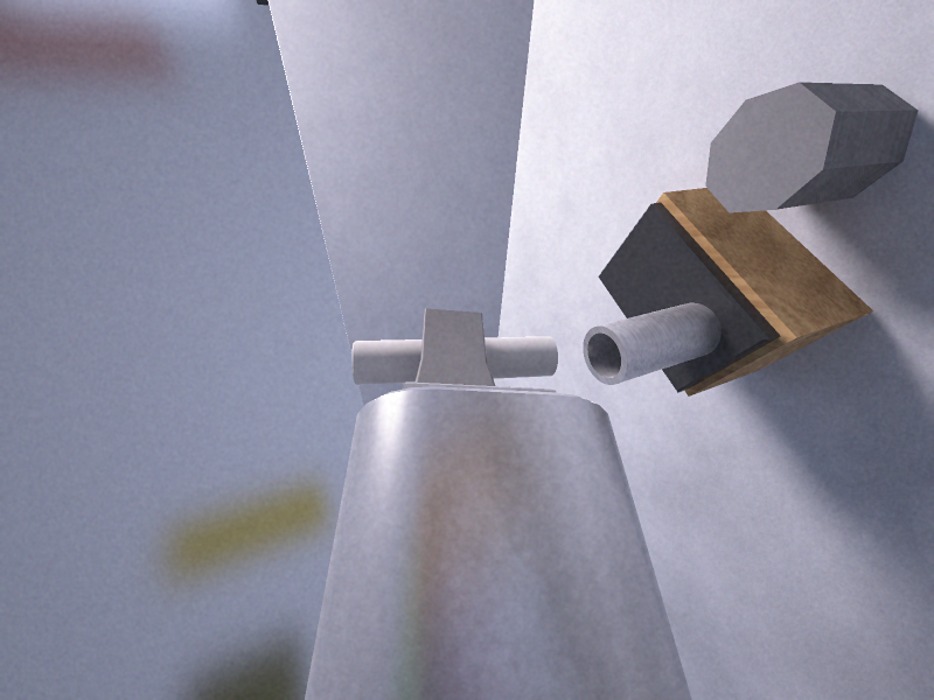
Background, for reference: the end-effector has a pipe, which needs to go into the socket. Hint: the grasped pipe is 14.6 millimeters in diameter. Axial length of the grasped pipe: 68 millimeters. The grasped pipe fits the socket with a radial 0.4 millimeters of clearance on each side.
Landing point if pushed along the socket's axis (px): [572, 349]
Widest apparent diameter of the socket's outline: 47 px
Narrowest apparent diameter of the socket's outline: 31 px

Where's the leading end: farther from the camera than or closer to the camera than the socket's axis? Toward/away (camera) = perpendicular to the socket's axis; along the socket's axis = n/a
Farther
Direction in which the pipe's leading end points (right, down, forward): [0.98, -0.03, 0.18]
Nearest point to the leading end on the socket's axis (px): [577, 363]
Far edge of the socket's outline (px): [589, 359]
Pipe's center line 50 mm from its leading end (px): [410, 361]
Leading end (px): [549, 356]

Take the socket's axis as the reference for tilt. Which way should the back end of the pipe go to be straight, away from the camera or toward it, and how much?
Toward the camera, 7 degrees.
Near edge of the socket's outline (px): [619, 351]
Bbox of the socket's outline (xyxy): [587, 333, 621, 378]

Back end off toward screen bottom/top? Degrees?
Toward screen top, 13°

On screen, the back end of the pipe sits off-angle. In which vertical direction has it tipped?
Up
